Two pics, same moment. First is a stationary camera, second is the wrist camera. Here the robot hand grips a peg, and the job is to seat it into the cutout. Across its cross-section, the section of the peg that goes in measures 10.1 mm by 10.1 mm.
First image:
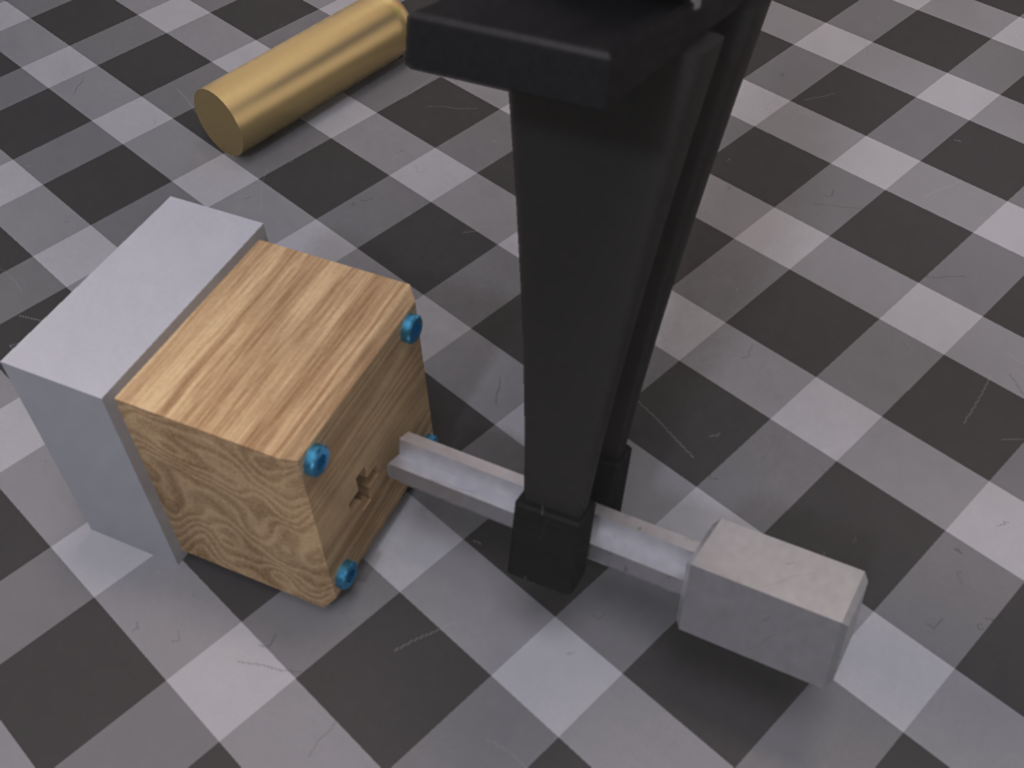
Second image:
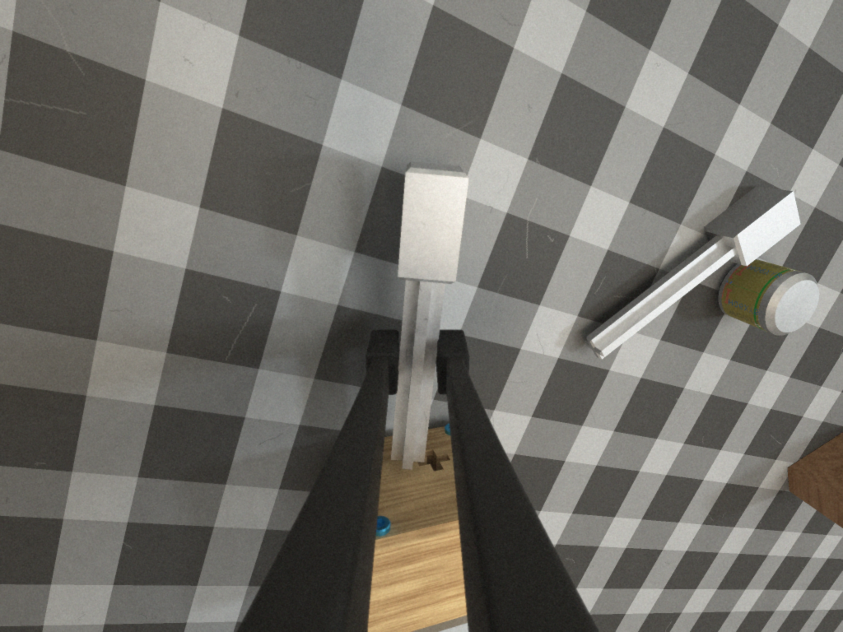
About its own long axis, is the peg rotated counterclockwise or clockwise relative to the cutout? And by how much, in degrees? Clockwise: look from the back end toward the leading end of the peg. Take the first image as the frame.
Clockwise, 17°

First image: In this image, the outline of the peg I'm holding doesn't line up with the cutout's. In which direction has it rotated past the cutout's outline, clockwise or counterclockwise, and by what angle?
Clockwise, 17°.
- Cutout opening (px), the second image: [433, 459]
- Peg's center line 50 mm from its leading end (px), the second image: [422, 309]
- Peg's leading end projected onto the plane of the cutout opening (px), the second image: [407, 467]

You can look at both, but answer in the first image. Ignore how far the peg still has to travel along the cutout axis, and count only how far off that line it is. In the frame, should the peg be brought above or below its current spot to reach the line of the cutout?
Below
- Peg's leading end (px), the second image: [407, 459]
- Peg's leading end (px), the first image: [400, 456]
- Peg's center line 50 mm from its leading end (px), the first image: [640, 549]

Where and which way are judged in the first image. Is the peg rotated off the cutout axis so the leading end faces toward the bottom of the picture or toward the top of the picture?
Up

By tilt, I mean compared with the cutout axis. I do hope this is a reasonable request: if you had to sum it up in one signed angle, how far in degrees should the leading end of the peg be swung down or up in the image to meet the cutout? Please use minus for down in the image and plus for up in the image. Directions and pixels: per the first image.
-2°
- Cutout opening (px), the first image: [363, 489]

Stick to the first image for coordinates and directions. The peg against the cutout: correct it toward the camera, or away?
toward the camera
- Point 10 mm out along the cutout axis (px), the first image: [410, 506]

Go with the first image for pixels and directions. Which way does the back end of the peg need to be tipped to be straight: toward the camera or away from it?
The back end needs to be tipped away from the camera.

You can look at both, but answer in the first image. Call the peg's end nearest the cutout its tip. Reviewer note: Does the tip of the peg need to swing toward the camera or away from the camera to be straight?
The tip needs to swing 5° toward the camera.
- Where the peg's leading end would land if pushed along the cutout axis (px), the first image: [386, 450]

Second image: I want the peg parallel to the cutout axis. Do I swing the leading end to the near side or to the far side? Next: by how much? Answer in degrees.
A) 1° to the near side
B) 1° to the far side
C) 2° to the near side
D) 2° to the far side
C

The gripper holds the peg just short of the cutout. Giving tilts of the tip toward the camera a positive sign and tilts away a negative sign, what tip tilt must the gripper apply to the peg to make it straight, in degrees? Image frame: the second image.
+2°
